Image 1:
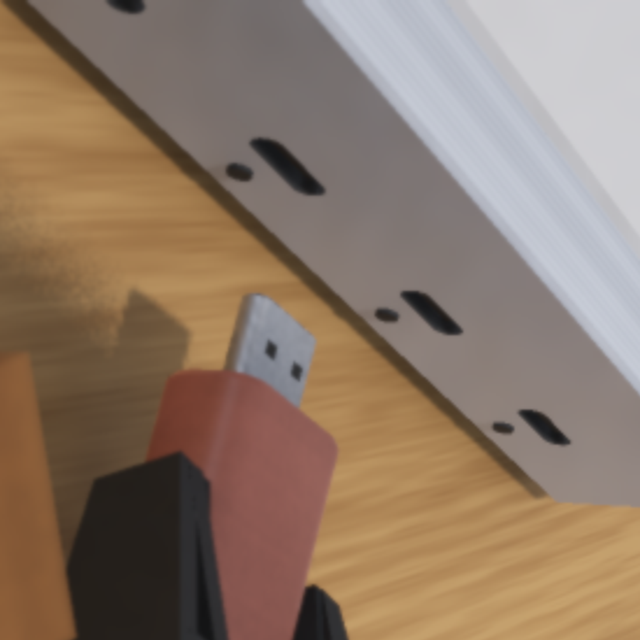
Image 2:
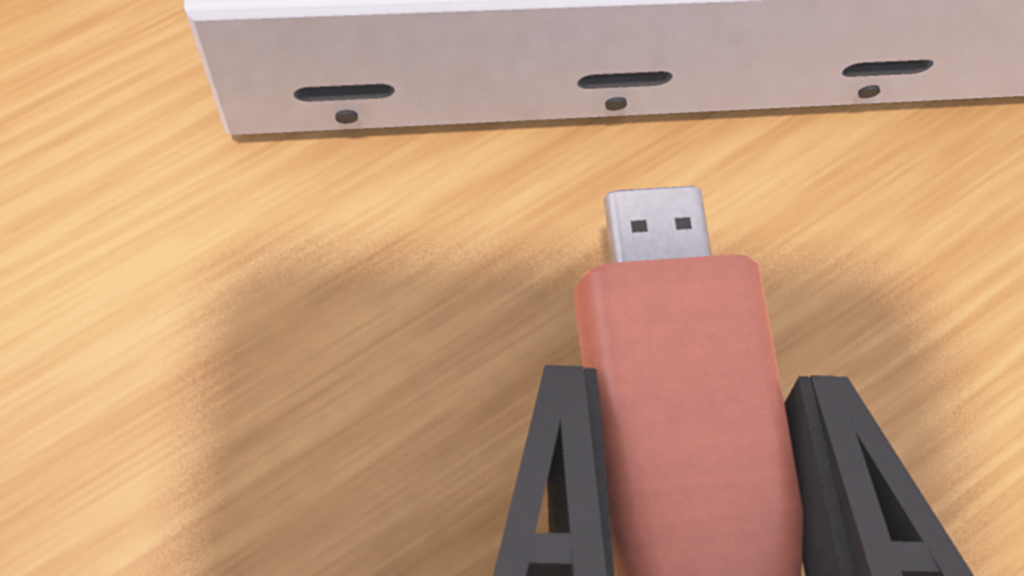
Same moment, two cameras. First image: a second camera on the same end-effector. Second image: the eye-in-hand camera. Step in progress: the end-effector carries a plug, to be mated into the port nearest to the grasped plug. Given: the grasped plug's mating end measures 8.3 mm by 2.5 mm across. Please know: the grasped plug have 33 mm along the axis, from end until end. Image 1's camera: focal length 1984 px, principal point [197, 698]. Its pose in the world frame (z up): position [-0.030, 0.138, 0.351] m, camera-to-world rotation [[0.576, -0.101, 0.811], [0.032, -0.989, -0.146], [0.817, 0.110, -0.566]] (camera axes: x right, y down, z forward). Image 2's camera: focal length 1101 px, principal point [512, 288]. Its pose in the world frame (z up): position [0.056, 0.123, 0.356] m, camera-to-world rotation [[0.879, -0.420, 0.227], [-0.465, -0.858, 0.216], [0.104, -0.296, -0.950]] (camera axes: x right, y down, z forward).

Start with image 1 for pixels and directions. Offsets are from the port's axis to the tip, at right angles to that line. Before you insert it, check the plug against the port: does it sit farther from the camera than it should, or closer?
Closer
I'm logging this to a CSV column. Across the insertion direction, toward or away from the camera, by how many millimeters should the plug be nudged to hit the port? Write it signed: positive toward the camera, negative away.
-1.3
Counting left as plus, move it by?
2.1 mm
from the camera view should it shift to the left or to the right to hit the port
to the left
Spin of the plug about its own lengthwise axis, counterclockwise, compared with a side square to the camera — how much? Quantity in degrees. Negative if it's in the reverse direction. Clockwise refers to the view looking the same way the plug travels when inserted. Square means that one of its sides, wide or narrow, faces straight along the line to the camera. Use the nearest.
36
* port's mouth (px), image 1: [288, 167]
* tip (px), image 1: [280, 317]
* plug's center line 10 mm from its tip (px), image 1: [246, 449]
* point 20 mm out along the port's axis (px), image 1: [220, 425]
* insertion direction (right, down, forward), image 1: [0.25, -0.95, 0.17]
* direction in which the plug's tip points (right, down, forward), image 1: [0.25, -0.95, 0.17]
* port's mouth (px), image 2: [624, 80]
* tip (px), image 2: [652, 192]
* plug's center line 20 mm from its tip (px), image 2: [688, 432]
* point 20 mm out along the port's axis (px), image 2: [657, 298]
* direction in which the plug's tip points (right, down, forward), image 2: [-0.10, -0.95, 0.29]
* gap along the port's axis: 11.6 mm
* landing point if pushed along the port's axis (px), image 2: [633, 66]
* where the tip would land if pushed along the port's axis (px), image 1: [318, 167]
